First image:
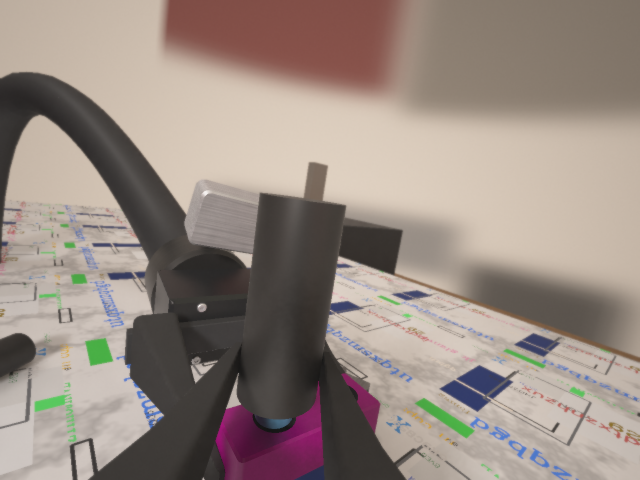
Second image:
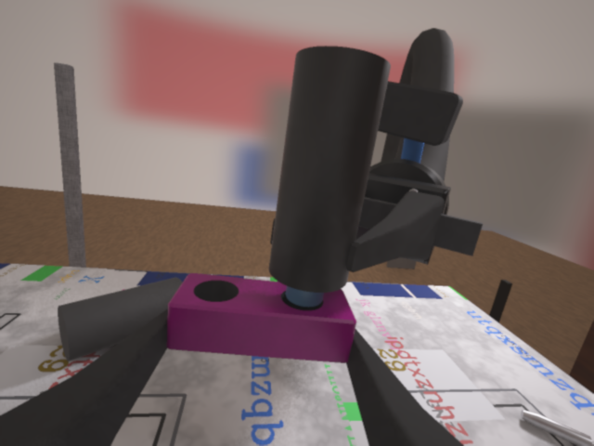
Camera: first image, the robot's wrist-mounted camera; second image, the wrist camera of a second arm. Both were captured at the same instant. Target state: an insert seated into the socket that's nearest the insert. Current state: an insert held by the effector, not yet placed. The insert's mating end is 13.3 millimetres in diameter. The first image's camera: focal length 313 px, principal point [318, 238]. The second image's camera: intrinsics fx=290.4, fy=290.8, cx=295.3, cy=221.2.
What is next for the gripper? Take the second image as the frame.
It's lined up and straight, so push it straight in.
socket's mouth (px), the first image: [274, 416]
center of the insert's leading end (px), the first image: [273, 415]
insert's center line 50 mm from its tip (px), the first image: [292, 277]
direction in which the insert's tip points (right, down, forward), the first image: [-0.14, 0.98, 0.14]
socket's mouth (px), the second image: [302, 298]
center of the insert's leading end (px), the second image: [303, 297]
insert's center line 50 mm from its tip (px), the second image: [327, 152]
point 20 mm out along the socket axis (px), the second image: [310, 245]
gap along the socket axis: 1 mm
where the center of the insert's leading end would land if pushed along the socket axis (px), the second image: [303, 298]
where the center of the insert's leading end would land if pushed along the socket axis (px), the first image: [273, 416]
